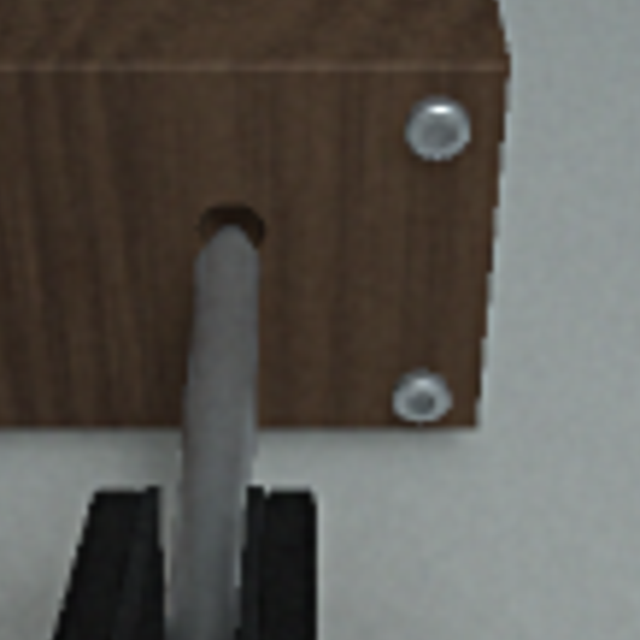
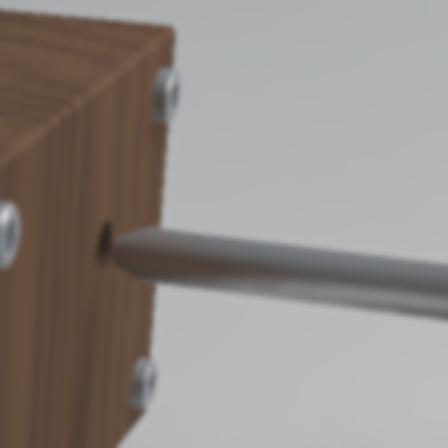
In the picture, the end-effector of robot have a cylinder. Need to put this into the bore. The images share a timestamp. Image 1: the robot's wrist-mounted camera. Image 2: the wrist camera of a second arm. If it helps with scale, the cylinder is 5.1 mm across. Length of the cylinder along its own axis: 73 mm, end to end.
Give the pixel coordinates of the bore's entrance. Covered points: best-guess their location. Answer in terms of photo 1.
[231, 229]

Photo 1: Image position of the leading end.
[230, 238]

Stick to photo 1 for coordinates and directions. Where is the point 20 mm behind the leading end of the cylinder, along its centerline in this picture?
[218, 429]

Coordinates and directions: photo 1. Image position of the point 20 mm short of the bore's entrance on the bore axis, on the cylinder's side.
[220, 417]

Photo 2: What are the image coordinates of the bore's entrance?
[103, 250]

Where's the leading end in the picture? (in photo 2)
[116, 250]

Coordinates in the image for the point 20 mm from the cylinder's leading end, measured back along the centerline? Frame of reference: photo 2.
[327, 277]

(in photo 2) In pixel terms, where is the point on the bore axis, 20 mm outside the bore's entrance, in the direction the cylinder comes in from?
[314, 277]

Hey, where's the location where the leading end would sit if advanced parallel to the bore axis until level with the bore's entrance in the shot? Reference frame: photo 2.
[103, 249]

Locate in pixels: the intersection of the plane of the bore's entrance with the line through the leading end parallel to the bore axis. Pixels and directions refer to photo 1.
[231, 228]

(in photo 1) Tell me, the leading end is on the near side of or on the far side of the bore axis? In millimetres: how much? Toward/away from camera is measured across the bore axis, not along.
near side, 0.1 mm

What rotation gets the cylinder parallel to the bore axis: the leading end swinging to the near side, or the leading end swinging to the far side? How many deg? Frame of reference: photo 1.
0°
